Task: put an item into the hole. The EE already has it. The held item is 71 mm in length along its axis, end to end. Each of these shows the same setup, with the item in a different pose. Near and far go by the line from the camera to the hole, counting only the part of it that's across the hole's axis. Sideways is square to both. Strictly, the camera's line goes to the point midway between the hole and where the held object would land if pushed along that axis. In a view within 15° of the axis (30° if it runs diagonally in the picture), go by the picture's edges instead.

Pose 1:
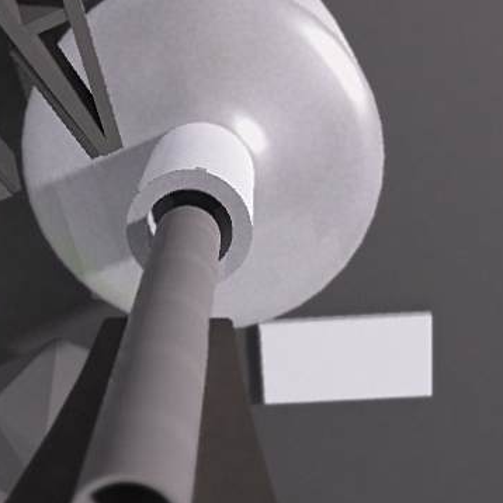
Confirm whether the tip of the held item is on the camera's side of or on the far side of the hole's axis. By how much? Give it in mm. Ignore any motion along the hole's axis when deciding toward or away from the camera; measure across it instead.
0 mm
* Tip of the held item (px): [187, 237]
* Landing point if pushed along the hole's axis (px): [189, 231]

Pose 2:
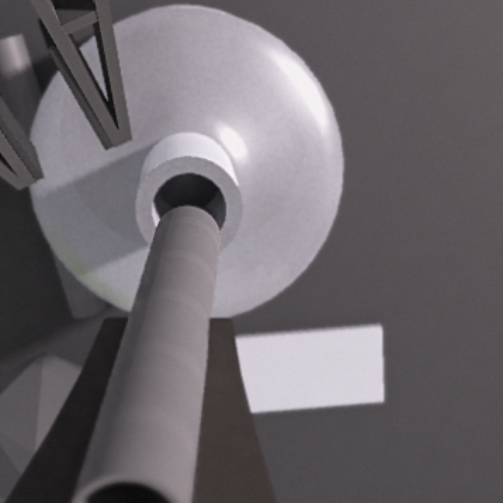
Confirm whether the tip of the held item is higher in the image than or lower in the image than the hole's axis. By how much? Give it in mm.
Higher, 2 mm
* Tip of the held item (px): [187, 237]
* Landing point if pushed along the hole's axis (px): [186, 198]

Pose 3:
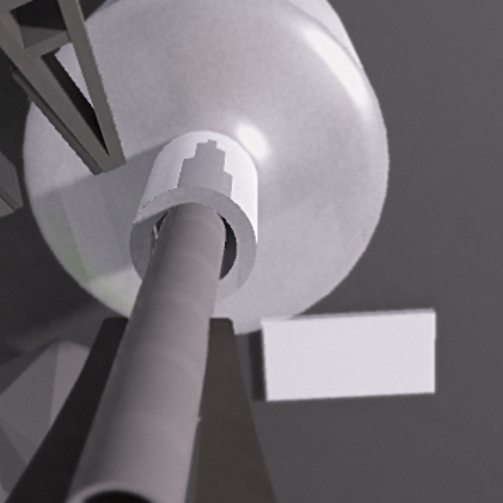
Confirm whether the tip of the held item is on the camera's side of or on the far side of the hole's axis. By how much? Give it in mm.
Camera's side, 2 mm
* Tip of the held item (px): [192, 234]
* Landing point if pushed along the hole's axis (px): [193, 232]

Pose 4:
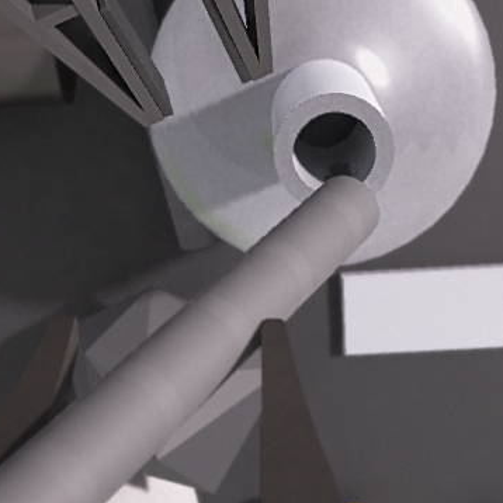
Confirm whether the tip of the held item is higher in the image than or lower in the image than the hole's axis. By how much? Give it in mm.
Lower, 3 mm
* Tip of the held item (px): [348, 207]
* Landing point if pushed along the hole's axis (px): [338, 171]

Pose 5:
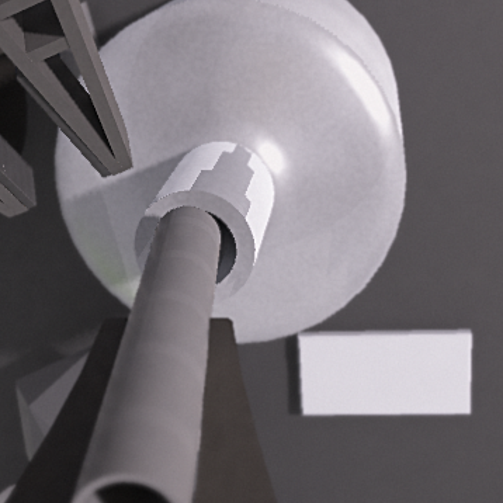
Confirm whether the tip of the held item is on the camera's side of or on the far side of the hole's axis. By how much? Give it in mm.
Camera's side, 3 mm
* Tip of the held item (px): [187, 237]
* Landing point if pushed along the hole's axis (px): [194, 224]

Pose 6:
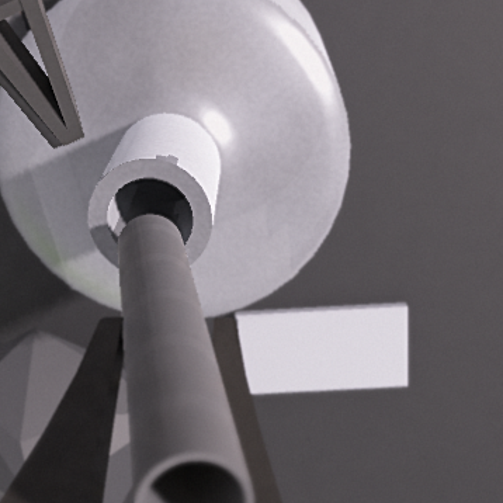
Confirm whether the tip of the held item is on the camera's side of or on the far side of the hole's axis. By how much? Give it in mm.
Far side, 2 mm
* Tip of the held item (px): [150, 246]
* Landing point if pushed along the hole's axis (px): [154, 233]

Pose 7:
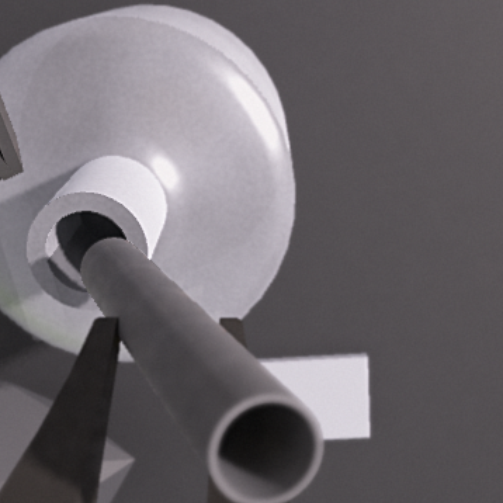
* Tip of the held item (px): [113, 270]
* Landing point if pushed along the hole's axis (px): [120, 254]

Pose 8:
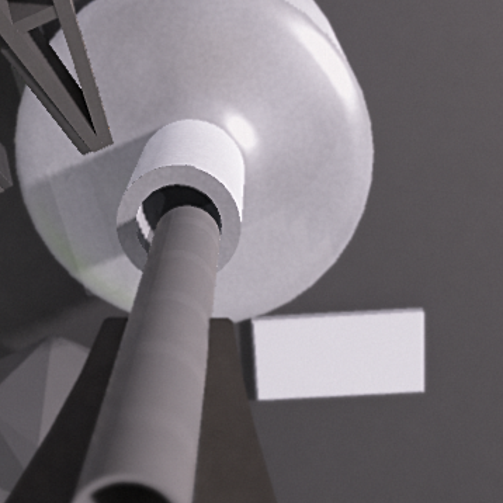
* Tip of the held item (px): [187, 237]
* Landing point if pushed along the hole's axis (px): [189, 226]
